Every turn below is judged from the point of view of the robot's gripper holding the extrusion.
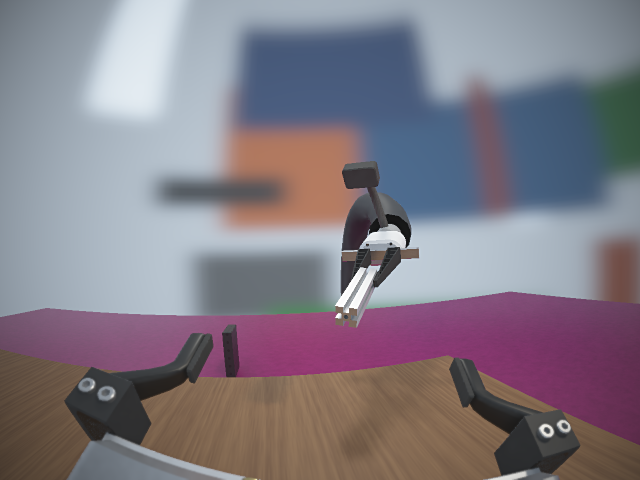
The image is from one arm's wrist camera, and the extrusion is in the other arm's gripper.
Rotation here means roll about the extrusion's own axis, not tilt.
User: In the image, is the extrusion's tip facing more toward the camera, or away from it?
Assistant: Toward
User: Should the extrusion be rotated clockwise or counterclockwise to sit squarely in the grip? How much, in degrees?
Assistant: 7.1° clockwise
